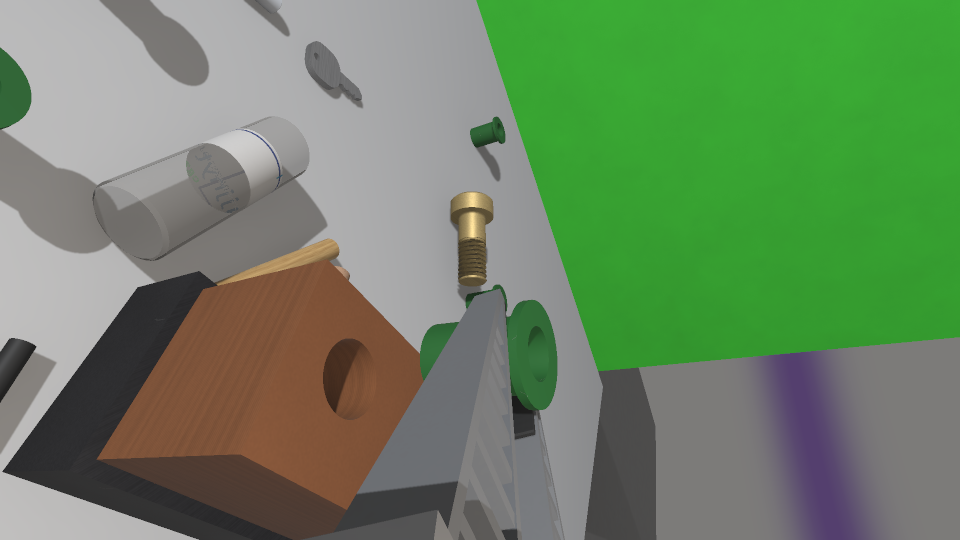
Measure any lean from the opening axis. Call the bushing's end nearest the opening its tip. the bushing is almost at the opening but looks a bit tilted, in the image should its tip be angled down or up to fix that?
its tip should be angled down.
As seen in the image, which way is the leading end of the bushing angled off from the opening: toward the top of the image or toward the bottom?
top
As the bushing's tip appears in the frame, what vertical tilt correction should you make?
Tip tilted down
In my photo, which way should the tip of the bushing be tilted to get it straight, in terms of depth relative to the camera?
Toward the camera
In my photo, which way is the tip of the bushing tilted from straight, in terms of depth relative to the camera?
Away from the camera
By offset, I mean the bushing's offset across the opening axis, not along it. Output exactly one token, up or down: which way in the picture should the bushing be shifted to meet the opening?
down
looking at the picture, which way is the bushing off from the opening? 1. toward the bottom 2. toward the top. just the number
2
